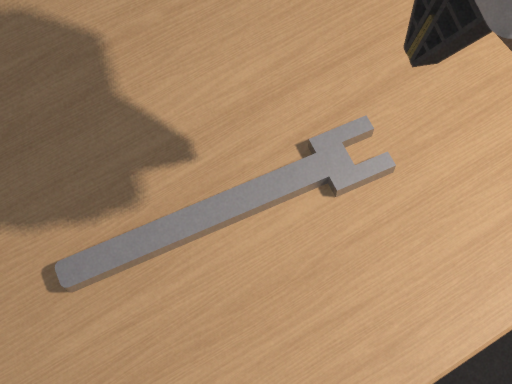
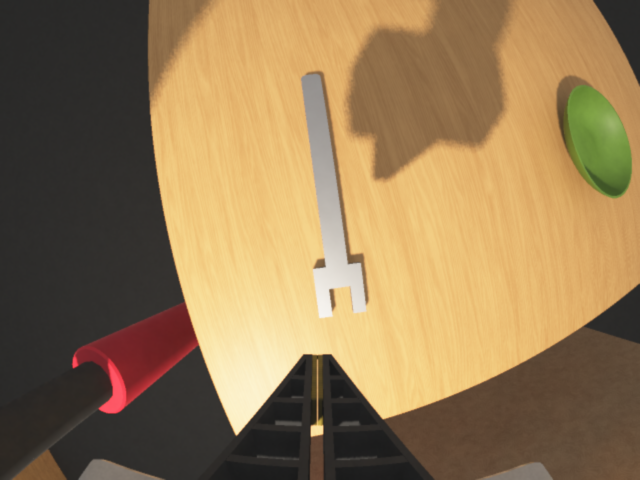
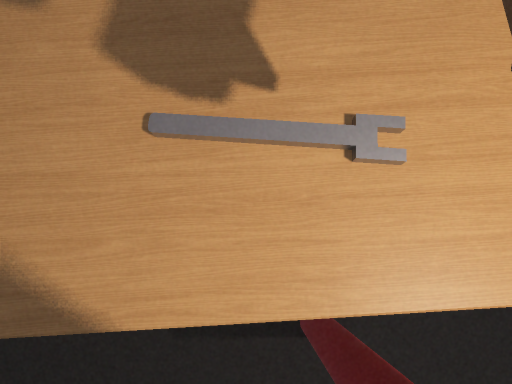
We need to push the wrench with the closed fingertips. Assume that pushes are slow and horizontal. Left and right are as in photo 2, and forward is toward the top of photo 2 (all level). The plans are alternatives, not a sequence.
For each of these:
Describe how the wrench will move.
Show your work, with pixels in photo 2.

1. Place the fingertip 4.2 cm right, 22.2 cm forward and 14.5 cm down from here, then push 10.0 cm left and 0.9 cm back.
Center of mass: (327, 198)
Path: (359, 82) to (261, 90)
Looking along the push, its line passes 12.0 cm right of the center of mass.
Pushing on the right turns it counterclockwise.
Answer: It slides, and turns counterclockwise by about 25° (seen from above).

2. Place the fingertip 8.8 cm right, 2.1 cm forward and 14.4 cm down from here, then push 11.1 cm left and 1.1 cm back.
Center of mass: (327, 198)
Path: (410, 280) to (293, 293)
Looking along the push, its line passes 8.4 cm left of the center of mass.
Pushing on the left turns it clockwise.
Answer: It slides, and turns clockwise by about 30° (seen from above).

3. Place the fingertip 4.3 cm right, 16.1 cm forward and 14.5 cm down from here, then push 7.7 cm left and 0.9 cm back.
Center of mass: (327, 198)
Path: (362, 135) to (282, 144)
Looking along the push, its line passes 5.8 cm right of the center of mass.
Pushing on the right turns it counterclockwise.
Answer: It slides, and turns counterclockwise by about 25° (seen from above).

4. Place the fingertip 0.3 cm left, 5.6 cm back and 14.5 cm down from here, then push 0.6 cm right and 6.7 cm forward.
Center of mass: (327, 198)
Path: (314, 359) to (320, 291)
Looking along the push, its line passes 0.1 cm right of the center of mass.
That leaves almost no lever to turn it.
Answer: It slides along with almost no turn.
